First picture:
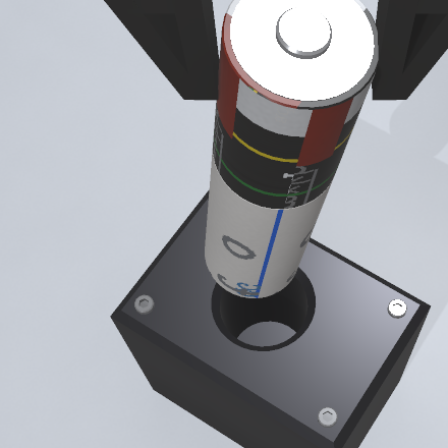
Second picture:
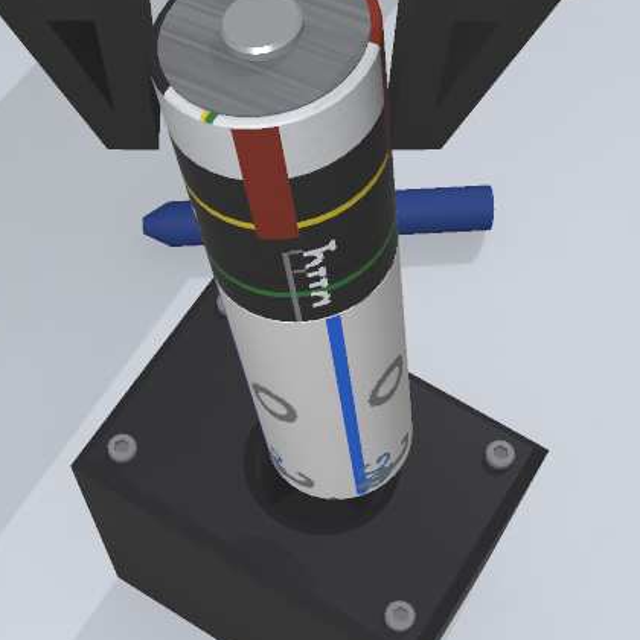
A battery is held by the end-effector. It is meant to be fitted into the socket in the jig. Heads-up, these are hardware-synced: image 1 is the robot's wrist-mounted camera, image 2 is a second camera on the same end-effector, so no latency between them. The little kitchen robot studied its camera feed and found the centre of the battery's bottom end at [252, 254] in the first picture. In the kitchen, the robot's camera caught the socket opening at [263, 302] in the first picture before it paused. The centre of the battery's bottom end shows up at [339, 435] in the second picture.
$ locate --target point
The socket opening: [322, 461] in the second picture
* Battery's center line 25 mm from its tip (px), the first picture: [265, 195]
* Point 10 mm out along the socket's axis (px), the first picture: [261, 282]
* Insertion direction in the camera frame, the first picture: [0.00, 0.35, 0.94]
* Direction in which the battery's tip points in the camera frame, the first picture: [-0.14, 0.28, 0.95]
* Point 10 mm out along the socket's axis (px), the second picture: [324, 431]
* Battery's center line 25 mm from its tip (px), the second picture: [318, 324]
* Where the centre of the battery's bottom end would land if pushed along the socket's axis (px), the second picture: [333, 482]
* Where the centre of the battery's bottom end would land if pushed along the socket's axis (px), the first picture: [256, 288]

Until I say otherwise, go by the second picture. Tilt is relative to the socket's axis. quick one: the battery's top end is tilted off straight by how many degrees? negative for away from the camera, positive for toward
-3°

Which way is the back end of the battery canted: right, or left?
It's canted left.

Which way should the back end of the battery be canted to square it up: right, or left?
It should be canted right.

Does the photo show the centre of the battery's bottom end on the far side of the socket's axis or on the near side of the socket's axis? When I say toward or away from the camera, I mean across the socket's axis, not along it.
Near side

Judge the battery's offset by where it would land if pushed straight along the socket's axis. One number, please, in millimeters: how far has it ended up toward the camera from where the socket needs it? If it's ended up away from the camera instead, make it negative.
+3 mm

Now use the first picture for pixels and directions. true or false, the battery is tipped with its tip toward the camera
false

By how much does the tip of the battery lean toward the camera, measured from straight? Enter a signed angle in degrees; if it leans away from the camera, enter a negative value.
-5°

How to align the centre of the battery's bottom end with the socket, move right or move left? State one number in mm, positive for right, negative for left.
1

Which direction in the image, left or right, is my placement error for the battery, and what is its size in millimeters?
Left, 1 mm
